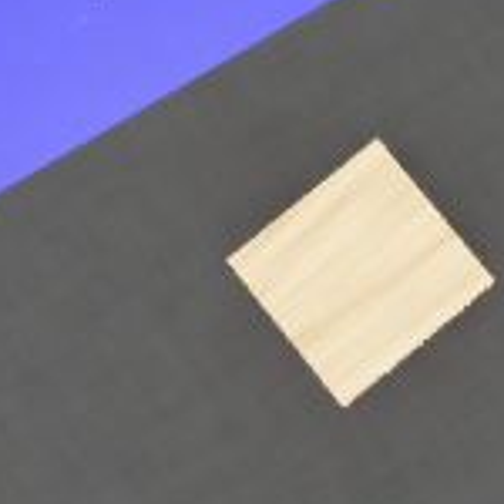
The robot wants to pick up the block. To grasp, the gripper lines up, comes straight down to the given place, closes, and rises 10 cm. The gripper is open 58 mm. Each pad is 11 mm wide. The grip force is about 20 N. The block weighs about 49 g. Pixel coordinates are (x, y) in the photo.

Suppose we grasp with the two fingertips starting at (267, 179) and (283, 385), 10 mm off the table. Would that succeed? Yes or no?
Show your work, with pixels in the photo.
Way in: clear.
The fingers overlap it by 22 mm from their tips.
They meet a corner or a slope.
That's too steep for friction to hold.
Answer: No
